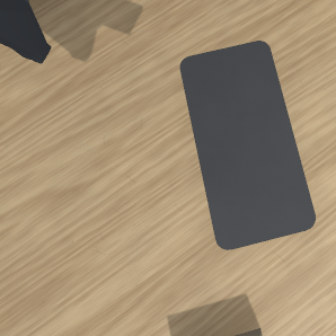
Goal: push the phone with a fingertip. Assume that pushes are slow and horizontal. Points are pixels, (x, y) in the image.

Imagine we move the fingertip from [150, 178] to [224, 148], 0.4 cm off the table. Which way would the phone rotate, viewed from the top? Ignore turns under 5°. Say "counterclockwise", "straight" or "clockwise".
straight
